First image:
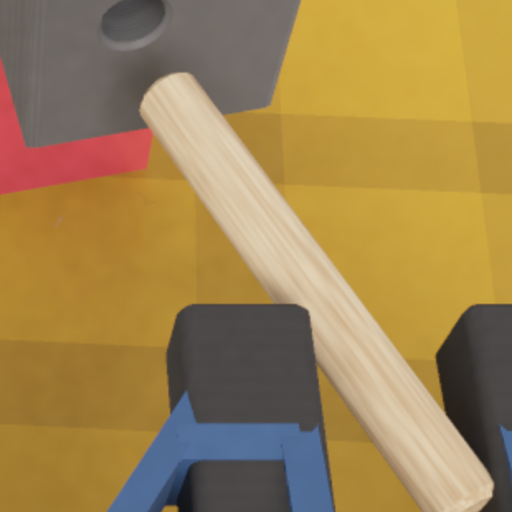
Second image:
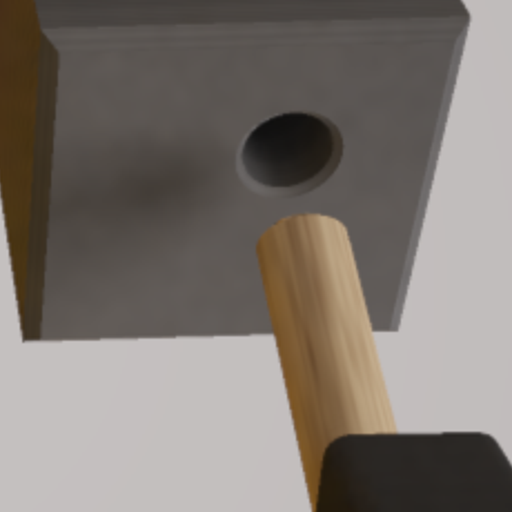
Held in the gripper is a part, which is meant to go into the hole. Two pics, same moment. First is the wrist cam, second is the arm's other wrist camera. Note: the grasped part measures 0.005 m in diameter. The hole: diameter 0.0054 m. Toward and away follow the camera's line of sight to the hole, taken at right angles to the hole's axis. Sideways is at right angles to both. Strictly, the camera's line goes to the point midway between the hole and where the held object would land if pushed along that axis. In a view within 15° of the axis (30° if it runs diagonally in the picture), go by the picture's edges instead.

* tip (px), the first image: [163, 91]
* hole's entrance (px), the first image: [134, 23]
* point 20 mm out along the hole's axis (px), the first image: [203, 221]
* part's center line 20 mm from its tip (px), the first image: [300, 279]
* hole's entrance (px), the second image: [289, 155]
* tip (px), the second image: [299, 233]
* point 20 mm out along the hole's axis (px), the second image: [375, 384]
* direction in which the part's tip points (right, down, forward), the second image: [-0.03, -0.81, 0.59]
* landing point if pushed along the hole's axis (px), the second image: [274, 164]
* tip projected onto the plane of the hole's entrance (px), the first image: [141, 28]

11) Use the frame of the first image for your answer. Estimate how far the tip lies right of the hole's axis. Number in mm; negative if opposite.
0.4

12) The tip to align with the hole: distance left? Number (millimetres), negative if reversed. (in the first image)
0.4

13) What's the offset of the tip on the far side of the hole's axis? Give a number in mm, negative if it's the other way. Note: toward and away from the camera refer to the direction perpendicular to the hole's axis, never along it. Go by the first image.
1.0

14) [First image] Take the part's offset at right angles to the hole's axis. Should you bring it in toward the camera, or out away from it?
In toward the camera

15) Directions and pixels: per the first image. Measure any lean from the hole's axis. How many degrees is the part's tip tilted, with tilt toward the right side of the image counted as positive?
-14.1°

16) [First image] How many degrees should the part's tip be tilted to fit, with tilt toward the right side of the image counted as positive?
14.1°
